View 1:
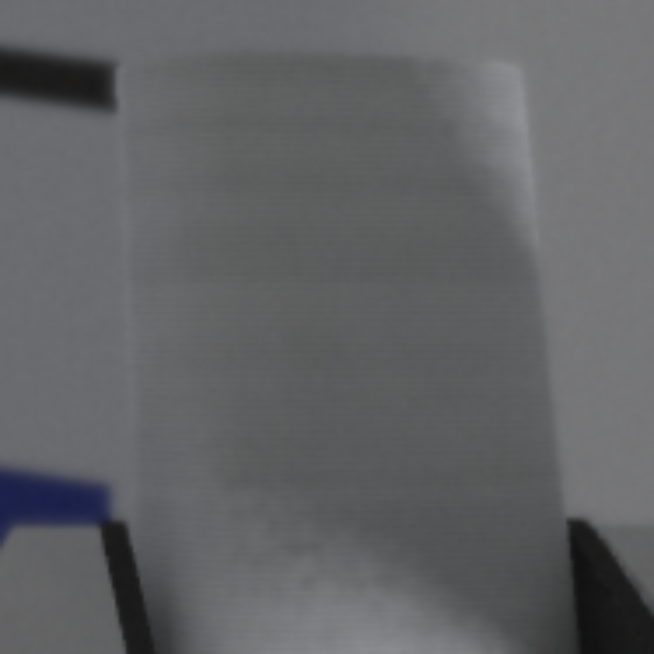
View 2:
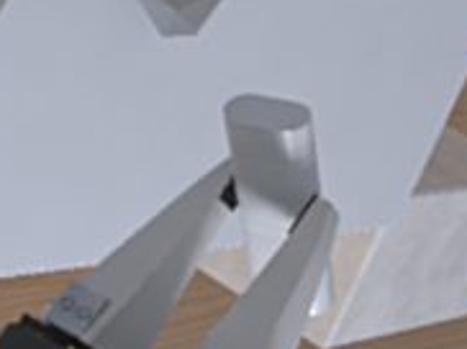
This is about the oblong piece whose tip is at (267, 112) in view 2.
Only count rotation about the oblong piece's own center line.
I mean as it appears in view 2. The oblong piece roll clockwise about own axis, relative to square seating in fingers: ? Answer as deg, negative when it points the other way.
-18
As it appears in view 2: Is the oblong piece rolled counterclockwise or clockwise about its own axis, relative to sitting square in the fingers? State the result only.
counterclockwise
